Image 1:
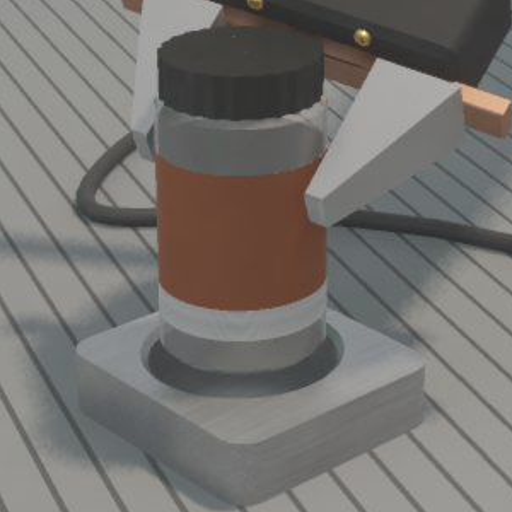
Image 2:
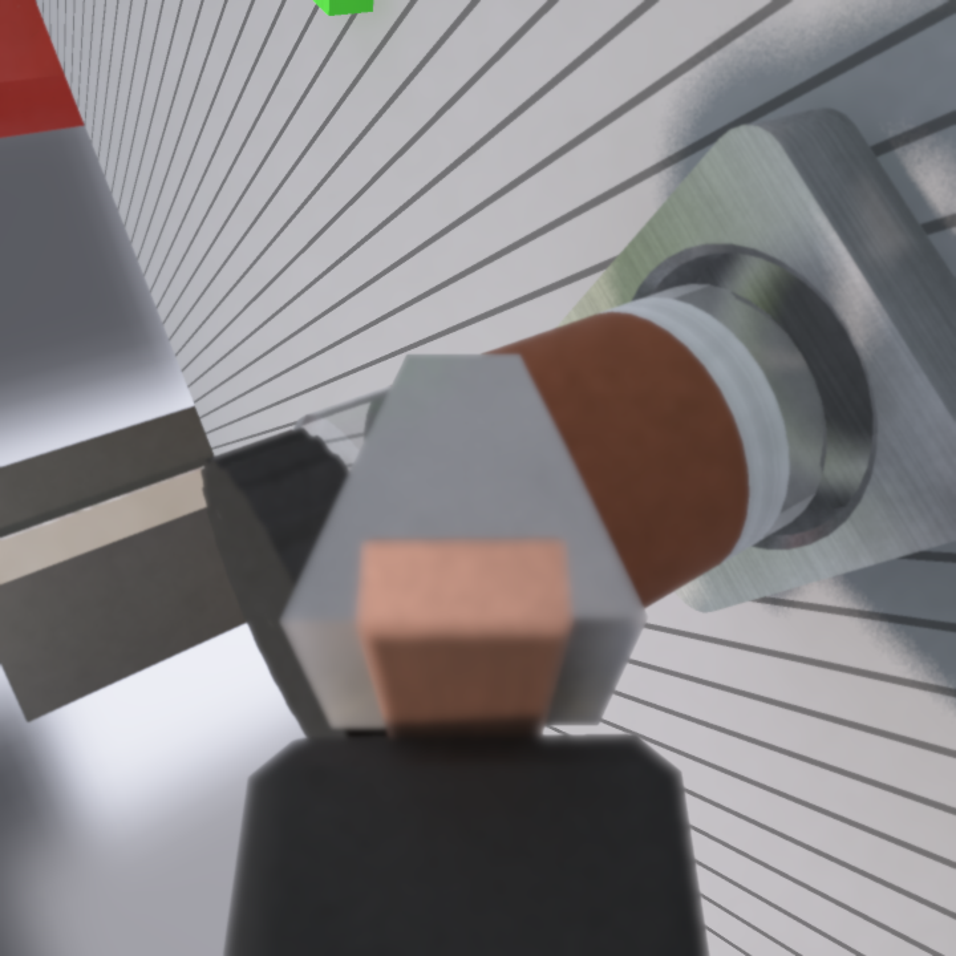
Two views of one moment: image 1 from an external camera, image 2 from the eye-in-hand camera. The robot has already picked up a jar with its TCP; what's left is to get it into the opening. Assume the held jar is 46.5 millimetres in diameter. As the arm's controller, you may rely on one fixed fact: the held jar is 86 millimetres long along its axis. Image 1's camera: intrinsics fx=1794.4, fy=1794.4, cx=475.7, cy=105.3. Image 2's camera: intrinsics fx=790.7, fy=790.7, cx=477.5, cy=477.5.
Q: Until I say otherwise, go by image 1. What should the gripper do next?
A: It's lined up and straight, so slide it straight in.
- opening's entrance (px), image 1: (243, 348)
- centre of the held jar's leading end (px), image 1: (243, 338)
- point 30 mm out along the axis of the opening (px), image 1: (241, 252)
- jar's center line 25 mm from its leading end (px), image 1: (242, 257)
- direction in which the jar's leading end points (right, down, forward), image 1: [-0.03, 0.94, 0.34]
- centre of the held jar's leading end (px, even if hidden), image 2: (717, 410)
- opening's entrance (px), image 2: (728, 404)
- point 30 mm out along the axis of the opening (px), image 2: (603, 460)
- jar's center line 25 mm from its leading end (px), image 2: (614, 458)
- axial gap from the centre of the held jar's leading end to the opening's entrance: 0.0031 m
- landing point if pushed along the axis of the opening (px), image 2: (729, 405)
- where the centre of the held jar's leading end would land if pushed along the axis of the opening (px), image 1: (243, 348)
